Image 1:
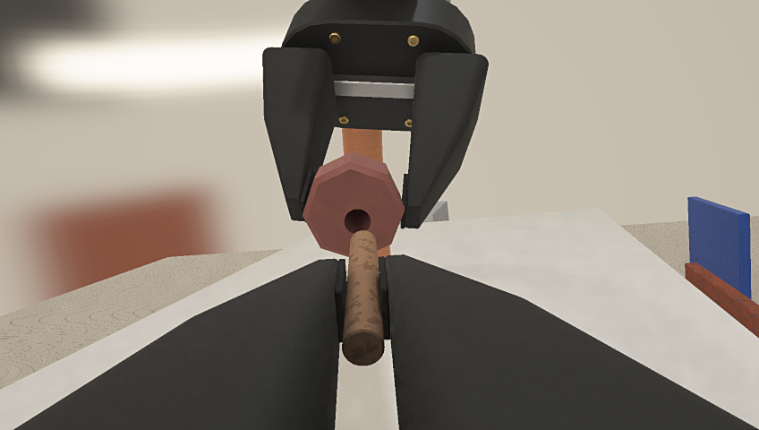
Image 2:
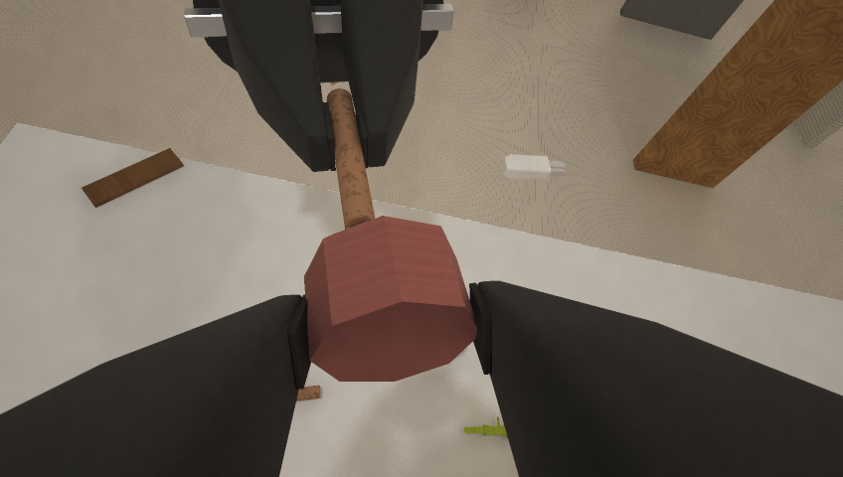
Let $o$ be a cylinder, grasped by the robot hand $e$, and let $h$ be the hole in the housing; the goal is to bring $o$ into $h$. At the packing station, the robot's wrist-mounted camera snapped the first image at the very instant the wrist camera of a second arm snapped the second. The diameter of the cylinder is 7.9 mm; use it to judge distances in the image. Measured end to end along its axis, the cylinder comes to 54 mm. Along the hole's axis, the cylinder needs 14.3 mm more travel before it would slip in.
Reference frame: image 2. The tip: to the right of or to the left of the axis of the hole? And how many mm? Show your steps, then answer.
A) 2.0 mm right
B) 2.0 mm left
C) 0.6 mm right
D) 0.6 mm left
Tip at (360, 226), hole at (376, 267)
Gap along the axis ≈ 14.3 mm
Pushed straight in, it lands at (368, 273)
Its miss has a component of 8.5 px left
Scale that way ≈ 4.34 px/mm
Offset = 8.5 / 4.34 = 2.0 mm
=> B
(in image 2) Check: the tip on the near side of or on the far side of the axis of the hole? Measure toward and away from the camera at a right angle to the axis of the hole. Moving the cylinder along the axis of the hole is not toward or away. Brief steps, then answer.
Image 2: tip at (360, 226), hole at (376, 267)
Image 1: tip at (363, 242), hole at (357, 221)
Let g be the gap along the axis, d the offset away from image 2's camera, and s the offset to the right in image 2
s ≈ -2.0 mm
In image 2 it looks 10.8 mm out along the axis: 0.82 g - 0.57 d - 0.01 s = 10.8
In image 1 it looks 6.2 mm out along the axis: 0.32 g + 0.95 d = 6.2
Solving: g = 14.3 mm, d = 1.7 mm
=> Far side
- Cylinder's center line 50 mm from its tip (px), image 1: (363, 336)
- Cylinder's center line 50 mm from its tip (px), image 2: (340, 106)
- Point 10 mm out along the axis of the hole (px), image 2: (370, 234)
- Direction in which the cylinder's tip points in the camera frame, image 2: [0.20, 0.77, -0.60]
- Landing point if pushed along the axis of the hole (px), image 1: (363, 226)
